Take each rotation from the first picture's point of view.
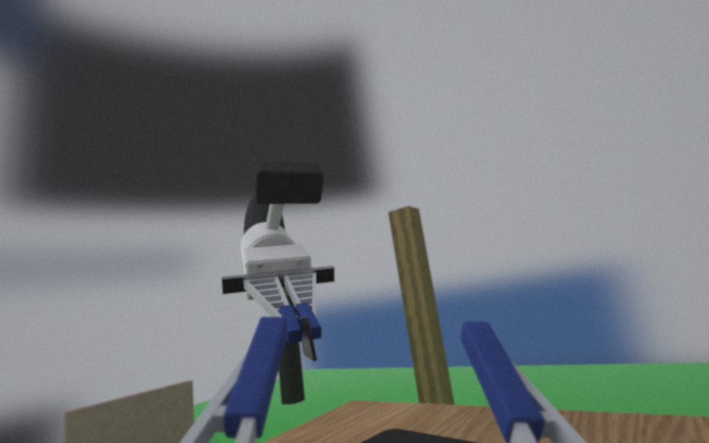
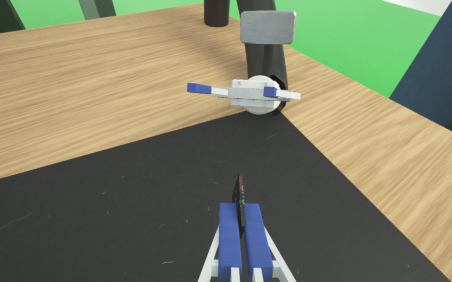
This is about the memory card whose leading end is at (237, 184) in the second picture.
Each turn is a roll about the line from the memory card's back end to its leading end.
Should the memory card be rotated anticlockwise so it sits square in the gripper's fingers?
No
